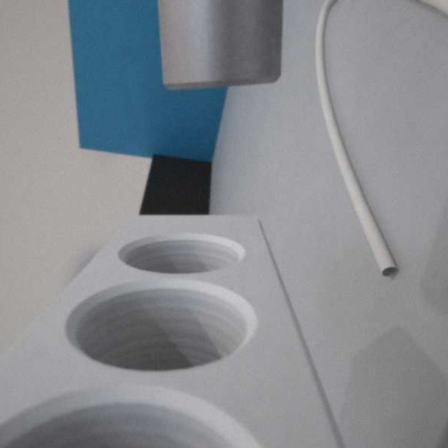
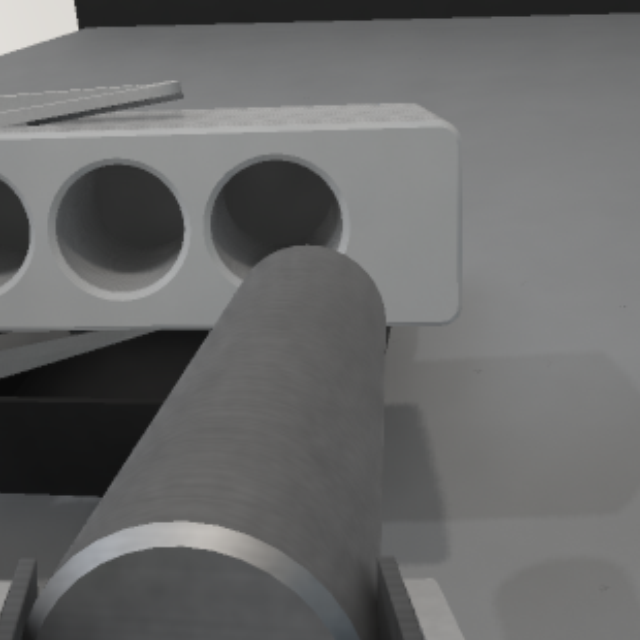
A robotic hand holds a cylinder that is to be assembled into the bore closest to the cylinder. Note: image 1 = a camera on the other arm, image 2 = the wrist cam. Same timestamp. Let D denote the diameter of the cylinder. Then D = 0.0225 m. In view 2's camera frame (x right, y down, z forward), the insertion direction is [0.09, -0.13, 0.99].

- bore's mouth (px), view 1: [181, 250]
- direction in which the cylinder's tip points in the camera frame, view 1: [0.06, 0.94, 0.35]
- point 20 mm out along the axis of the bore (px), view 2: [274, 249]
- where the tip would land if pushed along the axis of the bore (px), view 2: [305, 270]
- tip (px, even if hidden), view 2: [309, 318]
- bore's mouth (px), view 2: [276, 226]
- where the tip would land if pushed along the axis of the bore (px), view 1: [220, 243]
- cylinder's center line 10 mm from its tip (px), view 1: [220, 28]
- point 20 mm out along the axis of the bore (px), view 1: [179, 152]

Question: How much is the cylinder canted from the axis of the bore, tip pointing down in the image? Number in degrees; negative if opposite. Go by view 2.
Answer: 1

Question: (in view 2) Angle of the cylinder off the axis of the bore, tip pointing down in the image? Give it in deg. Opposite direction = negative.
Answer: 1

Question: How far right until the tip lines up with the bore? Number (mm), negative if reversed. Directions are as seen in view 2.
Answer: -5.3

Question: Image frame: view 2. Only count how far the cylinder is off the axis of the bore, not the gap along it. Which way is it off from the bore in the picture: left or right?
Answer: Right

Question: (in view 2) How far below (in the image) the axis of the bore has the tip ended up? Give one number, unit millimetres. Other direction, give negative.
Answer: 7.8
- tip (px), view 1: [221, 85]
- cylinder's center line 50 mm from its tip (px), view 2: [272, 435]

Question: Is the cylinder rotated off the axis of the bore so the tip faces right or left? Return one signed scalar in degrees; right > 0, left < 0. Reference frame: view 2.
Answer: 5

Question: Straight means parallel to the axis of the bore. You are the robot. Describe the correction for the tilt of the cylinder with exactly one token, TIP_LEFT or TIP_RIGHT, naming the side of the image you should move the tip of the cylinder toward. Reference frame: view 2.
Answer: TIP_LEFT

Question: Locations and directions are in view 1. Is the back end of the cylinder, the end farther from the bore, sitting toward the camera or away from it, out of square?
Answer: Toward the camera

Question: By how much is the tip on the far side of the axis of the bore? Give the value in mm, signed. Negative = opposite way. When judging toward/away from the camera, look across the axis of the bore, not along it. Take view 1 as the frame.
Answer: 4.6

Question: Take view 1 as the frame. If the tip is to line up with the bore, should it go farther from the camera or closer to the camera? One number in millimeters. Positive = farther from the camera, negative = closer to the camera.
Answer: -4.6
